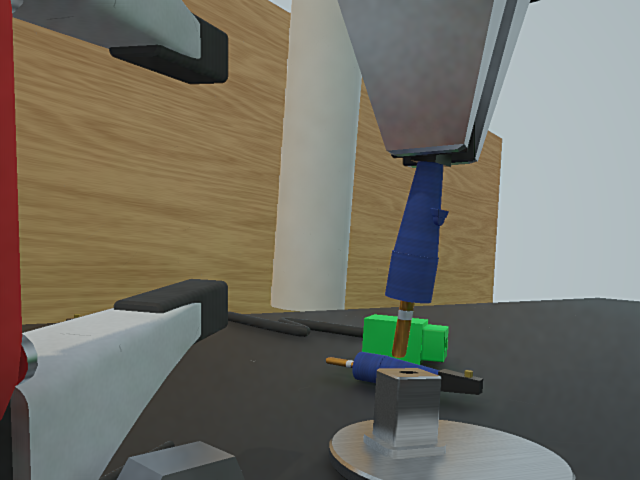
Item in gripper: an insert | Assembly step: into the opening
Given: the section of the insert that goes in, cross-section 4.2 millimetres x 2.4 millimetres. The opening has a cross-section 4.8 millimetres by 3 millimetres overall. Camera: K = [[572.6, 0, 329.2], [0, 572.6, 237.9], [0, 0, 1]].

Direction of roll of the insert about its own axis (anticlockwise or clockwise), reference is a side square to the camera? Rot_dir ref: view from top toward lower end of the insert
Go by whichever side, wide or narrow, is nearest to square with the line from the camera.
Clockwise
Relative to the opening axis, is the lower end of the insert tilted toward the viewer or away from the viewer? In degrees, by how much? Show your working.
If it were straight, the insert would be seen about 81° from end-on
It's seen about 77° from end-on
Its top leans 81 - 77 = 4° toward the viewer, so its lower end points away from the viewer
So: 4° away
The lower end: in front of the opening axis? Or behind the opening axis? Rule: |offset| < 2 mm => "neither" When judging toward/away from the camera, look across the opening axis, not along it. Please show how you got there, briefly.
Lower end at [398, 356], opening at [408, 372]
Gap along the axis ≈ 2.8 mm
Pushed straight in, it lands at [397, 368]
Its miss has a component of 3.1 px away from the viewer
Scale that way ≈ 0.77 px/mm
Offset = 3.1 / 0.77 = 4.0 mm
So: Behind
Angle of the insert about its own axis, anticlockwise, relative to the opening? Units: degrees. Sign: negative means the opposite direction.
24
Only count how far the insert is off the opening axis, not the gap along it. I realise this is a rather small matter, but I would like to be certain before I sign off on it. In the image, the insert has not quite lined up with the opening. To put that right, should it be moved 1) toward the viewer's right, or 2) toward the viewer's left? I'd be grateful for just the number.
1
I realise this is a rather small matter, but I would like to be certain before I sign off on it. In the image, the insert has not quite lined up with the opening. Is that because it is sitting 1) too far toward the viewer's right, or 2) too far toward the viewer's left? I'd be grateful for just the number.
2
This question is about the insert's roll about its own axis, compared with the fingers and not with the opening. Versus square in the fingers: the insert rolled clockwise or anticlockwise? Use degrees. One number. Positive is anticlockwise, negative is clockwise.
-17
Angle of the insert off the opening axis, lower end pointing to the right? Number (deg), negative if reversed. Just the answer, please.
-6
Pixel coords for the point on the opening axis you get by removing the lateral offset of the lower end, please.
[409, 360]
